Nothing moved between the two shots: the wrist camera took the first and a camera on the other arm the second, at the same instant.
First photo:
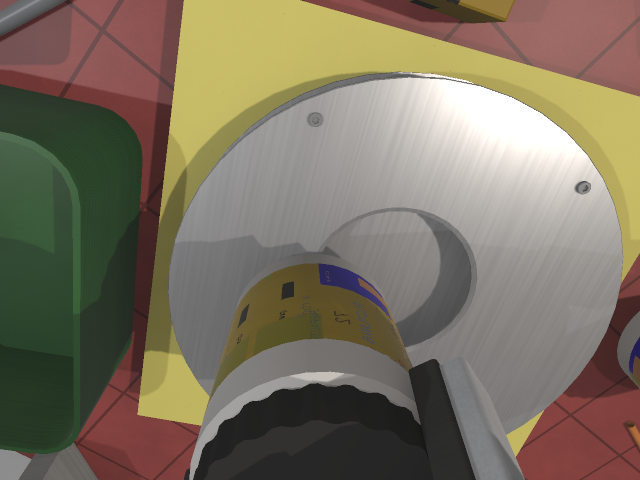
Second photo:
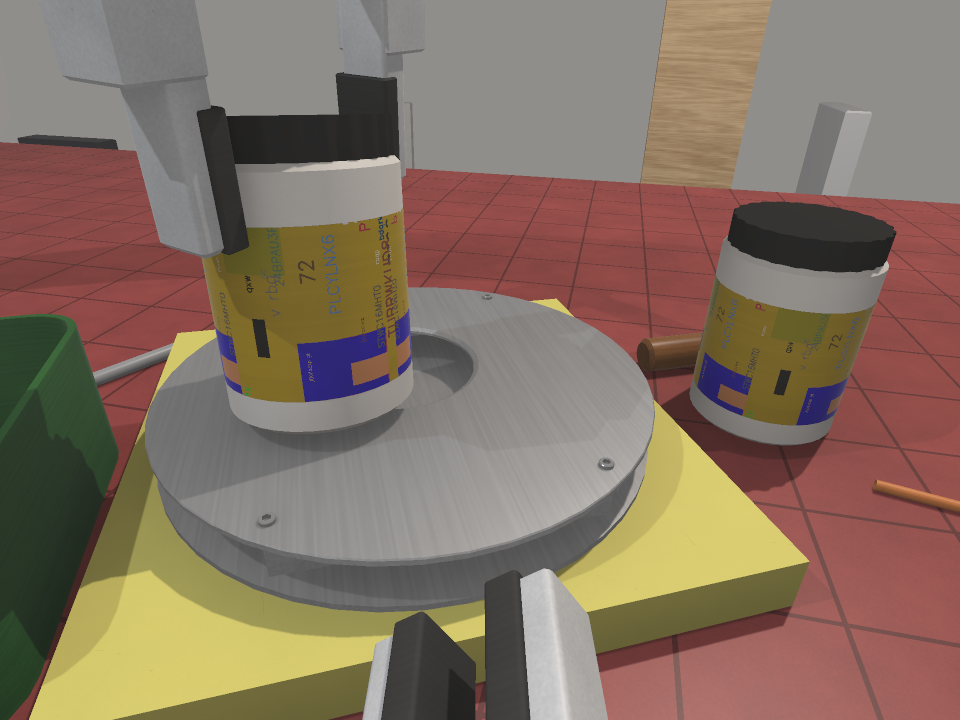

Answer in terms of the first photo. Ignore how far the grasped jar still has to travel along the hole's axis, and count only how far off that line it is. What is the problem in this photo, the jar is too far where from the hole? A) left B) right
A
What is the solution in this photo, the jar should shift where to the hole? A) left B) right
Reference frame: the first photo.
B
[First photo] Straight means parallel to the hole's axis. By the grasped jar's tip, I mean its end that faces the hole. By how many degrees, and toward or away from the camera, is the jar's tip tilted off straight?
6 degrees, away from the camera.
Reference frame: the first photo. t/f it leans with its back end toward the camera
true
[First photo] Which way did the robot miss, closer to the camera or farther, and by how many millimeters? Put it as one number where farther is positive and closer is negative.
+10.7 mm
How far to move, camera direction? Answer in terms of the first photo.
10.7 mm toward the camera.
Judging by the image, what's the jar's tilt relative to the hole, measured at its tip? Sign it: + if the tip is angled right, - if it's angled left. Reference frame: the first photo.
-2°
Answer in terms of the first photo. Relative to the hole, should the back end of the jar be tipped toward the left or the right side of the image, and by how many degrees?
Toward the left side, 2 degrees
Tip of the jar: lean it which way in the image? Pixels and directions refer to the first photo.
Right
